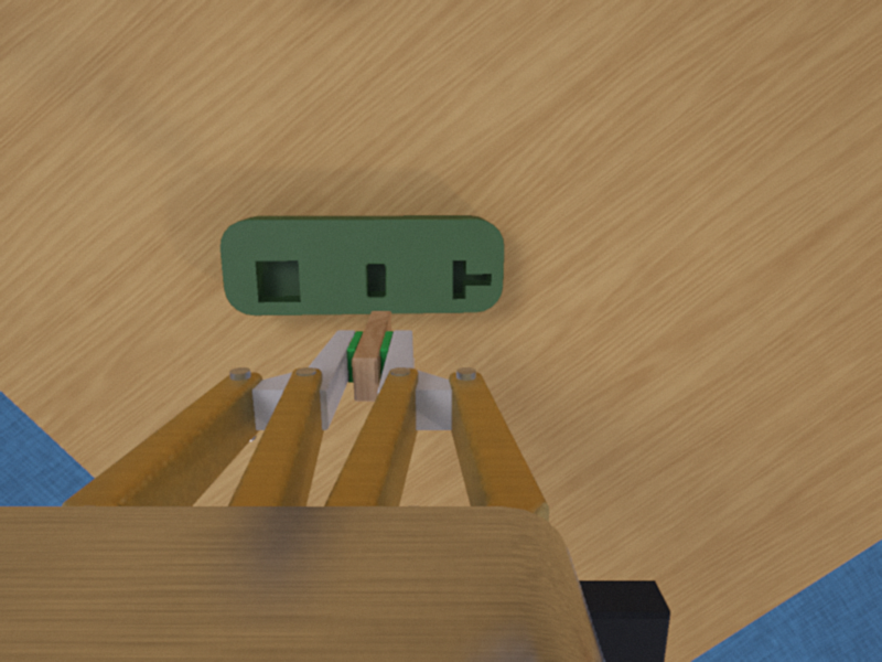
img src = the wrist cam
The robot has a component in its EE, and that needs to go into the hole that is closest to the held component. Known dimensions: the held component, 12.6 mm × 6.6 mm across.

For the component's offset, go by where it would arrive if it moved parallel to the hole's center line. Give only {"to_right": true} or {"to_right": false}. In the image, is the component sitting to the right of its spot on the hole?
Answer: {"to_right": true}
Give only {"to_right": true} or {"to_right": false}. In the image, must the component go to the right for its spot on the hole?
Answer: {"to_right": false}
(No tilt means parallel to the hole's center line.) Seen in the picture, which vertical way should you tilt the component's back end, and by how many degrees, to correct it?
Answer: Up, 3°
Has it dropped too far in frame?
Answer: Yes
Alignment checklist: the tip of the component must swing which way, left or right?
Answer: left
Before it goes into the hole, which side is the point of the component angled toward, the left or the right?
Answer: It's angled toward the right.
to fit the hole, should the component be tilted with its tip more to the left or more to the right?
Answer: left
